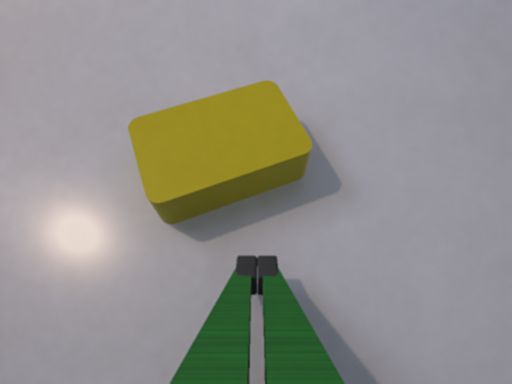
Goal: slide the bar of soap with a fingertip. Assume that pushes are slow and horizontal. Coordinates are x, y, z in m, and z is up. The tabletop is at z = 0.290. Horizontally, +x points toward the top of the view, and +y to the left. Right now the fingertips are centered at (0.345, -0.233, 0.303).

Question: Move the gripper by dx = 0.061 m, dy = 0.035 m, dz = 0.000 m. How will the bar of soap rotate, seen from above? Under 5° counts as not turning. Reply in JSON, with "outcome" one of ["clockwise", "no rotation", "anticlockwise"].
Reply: {"outcome": "clockwise"}
